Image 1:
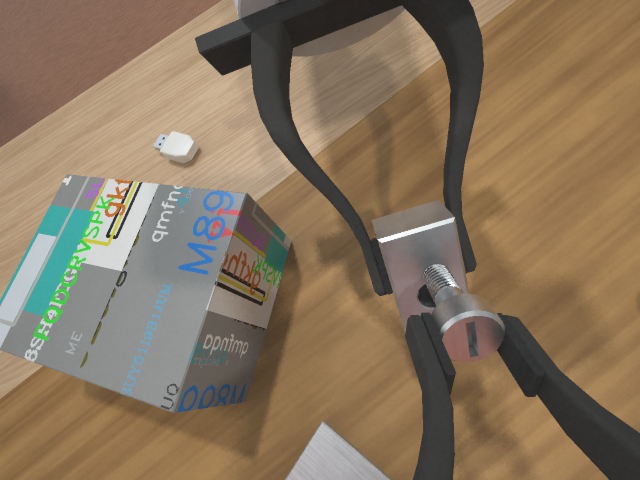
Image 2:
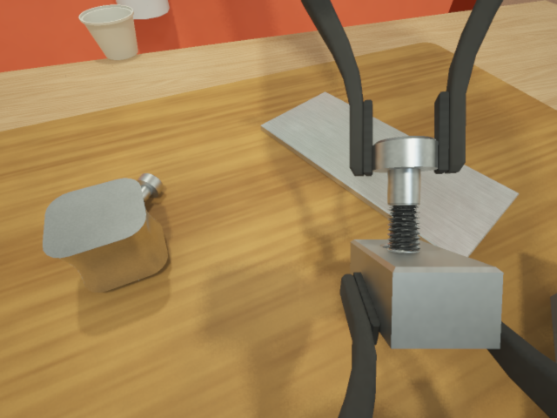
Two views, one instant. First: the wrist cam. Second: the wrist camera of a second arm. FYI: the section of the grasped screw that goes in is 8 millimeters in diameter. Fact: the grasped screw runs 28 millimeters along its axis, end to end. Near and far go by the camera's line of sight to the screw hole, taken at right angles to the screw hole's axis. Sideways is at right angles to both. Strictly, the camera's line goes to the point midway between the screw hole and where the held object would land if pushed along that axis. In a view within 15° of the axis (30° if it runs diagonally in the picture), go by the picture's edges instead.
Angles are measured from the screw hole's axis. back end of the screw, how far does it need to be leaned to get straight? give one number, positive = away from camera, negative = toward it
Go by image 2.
-2°
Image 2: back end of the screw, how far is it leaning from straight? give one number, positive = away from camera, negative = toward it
+2°
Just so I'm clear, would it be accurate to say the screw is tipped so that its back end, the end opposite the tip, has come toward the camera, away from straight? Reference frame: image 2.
No
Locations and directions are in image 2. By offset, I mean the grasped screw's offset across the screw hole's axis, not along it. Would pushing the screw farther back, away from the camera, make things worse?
No
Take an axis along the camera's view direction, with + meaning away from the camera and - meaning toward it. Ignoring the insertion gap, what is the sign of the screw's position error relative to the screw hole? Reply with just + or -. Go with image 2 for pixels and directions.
-
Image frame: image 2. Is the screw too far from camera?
No
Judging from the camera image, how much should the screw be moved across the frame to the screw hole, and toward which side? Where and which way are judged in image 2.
0.9 mm toward the left
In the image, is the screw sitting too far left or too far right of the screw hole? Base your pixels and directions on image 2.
Right
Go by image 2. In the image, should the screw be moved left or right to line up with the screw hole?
Left
